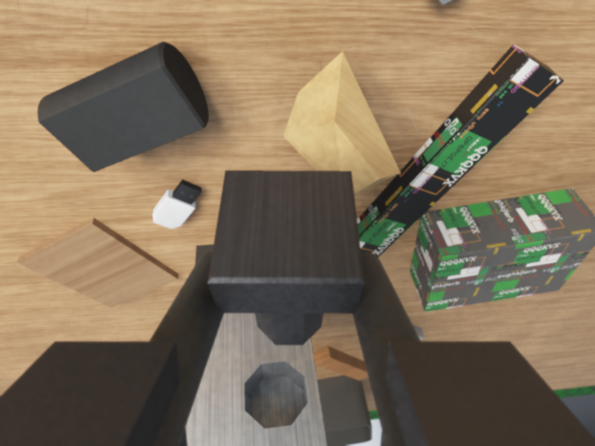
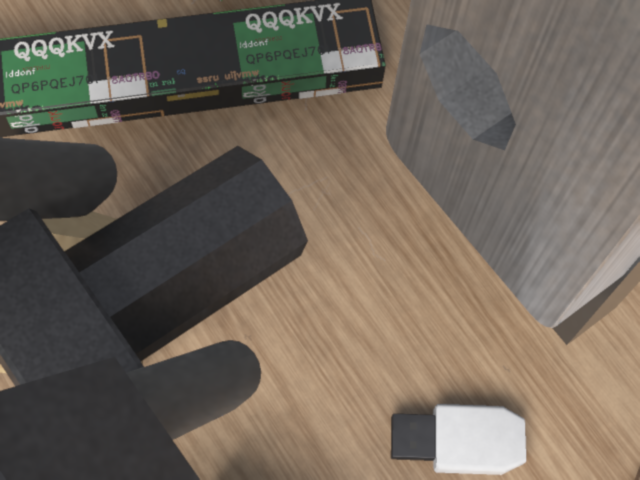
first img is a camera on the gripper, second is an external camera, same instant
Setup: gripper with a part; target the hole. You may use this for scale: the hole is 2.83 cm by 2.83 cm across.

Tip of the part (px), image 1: (289, 314)
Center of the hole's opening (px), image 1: (275, 393)
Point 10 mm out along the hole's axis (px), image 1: (274, 385)
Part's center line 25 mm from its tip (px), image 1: (288, 285)
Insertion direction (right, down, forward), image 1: [0.00, 0.65, 0.76]
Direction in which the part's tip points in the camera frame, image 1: [-0.01, 0.60, 0.80]
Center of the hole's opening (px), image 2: (465, 87)
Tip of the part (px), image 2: (269, 201)
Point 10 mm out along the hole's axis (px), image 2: (428, 113)
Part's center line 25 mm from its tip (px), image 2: (170, 264)
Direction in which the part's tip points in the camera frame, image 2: [0.79, -0.52, 0.32]
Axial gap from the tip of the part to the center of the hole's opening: 43.5 mm
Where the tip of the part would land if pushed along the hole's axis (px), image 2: (429, 95)
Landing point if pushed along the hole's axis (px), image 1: (290, 356)
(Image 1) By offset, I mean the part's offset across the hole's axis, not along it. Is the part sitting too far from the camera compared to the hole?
Yes
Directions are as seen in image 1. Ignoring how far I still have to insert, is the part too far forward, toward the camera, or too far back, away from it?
It's too far back.
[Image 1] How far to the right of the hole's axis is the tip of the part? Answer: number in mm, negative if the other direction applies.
+8.4
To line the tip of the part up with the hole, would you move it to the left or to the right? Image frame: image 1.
Left
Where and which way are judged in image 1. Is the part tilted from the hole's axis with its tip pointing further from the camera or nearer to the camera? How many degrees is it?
Further, 4 deg
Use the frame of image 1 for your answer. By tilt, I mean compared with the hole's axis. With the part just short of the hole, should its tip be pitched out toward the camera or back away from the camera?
Out toward the camera
